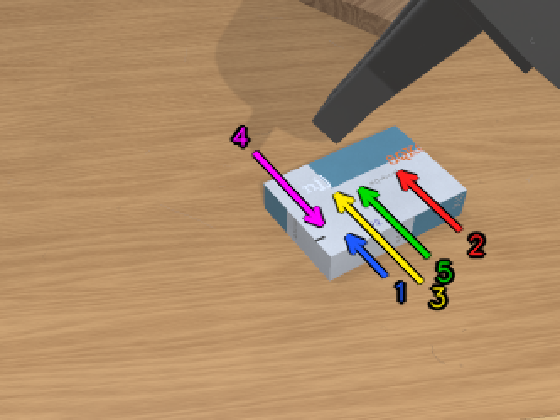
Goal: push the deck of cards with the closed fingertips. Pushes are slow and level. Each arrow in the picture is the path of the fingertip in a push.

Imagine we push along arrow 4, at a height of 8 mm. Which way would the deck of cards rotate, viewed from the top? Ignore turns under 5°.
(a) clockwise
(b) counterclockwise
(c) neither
b
